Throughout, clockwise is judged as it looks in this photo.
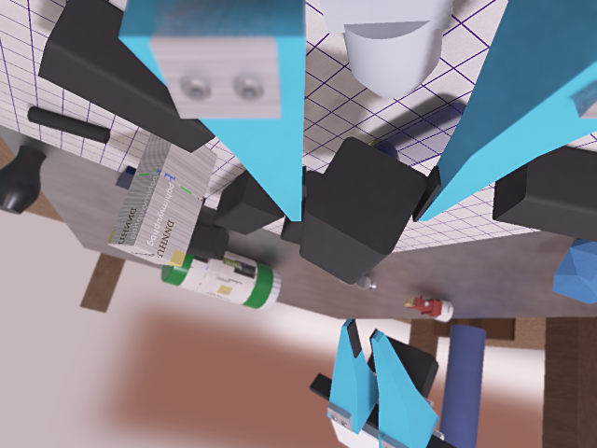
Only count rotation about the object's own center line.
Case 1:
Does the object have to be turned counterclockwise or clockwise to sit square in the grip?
Counterclockwise
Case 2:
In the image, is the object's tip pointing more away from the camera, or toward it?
Away
